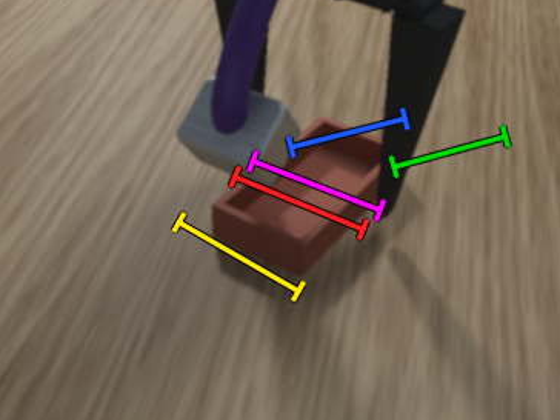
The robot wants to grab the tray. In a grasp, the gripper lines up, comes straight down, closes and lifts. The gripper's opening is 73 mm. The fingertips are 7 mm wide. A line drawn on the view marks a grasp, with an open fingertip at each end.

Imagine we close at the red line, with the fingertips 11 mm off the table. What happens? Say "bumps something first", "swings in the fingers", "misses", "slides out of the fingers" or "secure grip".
secure grip
